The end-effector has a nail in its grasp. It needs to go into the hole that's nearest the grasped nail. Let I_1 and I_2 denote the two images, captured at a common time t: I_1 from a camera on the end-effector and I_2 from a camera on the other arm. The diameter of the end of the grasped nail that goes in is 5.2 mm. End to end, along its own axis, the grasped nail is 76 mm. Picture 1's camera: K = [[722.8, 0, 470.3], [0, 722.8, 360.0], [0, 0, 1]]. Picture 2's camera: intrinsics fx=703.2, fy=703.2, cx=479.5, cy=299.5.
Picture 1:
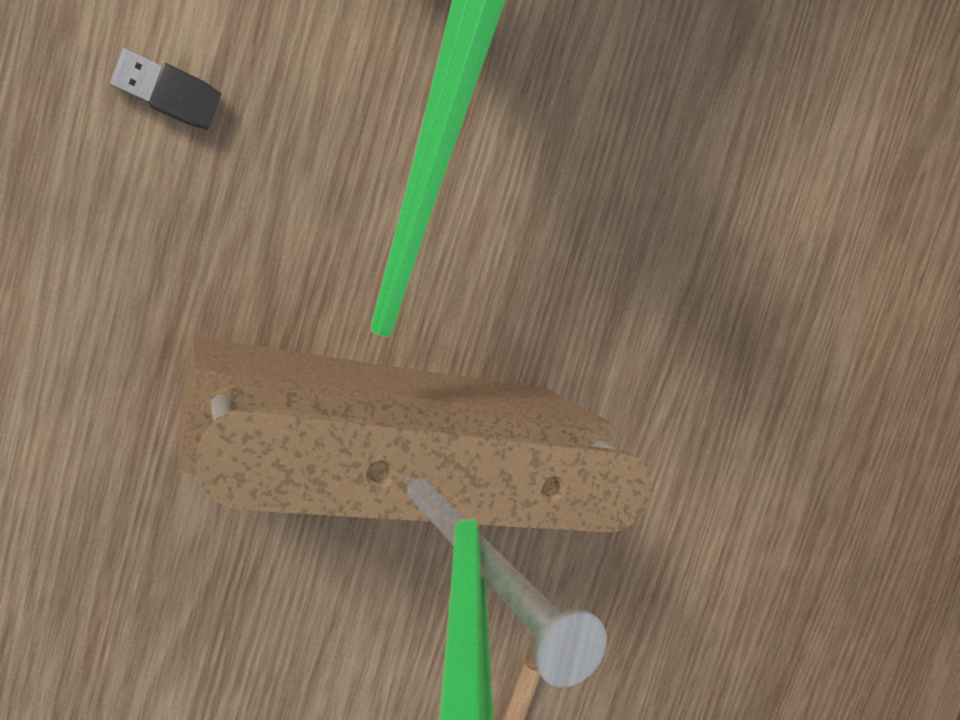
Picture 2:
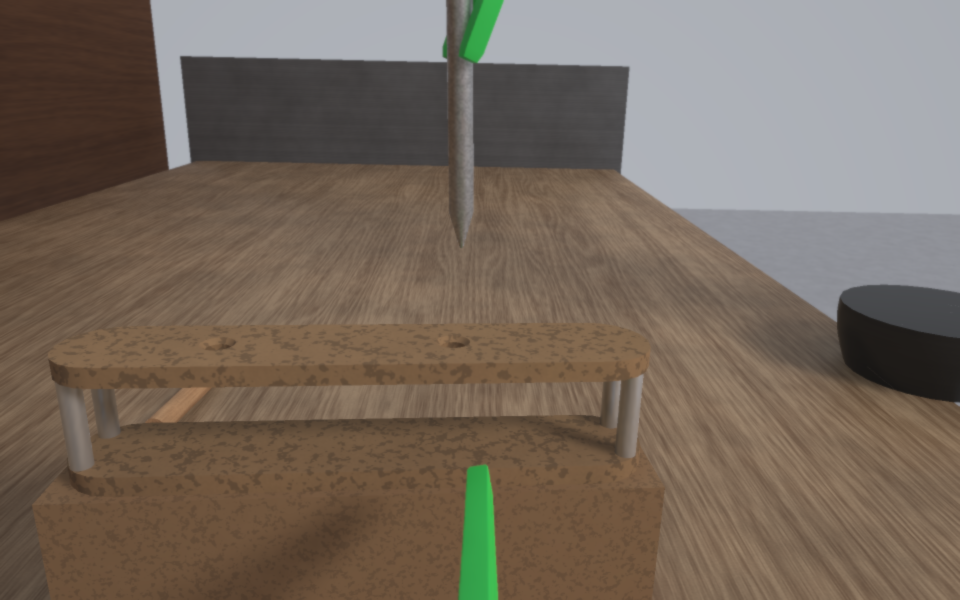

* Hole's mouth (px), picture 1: [380, 474]
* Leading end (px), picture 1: [407, 478]
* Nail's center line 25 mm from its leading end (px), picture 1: [444, 517]
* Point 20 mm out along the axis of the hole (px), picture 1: [400, 502]
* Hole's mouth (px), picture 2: [453, 341]
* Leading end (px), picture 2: [461, 247]
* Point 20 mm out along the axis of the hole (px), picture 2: [454, 259]
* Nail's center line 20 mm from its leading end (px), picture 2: [460, 153]
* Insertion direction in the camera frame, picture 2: [-0.02, 0.95, 0.30]
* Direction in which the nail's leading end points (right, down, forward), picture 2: [0.00, 0.94, 0.34]
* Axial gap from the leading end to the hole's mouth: 25 mm
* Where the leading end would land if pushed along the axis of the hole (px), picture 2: [459, 354]
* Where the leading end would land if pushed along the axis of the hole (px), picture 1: [381, 446]
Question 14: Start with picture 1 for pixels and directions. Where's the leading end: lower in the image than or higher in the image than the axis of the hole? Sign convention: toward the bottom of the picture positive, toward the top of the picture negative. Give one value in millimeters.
-8
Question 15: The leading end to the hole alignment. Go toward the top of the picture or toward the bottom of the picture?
Down
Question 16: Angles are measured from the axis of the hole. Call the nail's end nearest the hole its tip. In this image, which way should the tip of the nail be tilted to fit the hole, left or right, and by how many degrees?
Right, 2 degrees
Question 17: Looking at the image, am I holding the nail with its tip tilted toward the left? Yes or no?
Yes
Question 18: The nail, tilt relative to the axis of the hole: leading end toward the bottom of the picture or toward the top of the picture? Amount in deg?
Down, 2°
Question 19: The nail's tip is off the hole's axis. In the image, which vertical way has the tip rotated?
Down
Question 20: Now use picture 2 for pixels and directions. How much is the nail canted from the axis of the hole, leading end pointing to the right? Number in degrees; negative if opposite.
1
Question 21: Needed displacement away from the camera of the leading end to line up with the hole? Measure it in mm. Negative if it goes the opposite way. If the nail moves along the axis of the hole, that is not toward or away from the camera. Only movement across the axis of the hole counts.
8
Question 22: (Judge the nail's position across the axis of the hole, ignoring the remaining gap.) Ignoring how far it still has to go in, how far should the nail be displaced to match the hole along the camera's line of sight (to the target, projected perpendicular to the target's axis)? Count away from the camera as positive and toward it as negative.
+8 mm
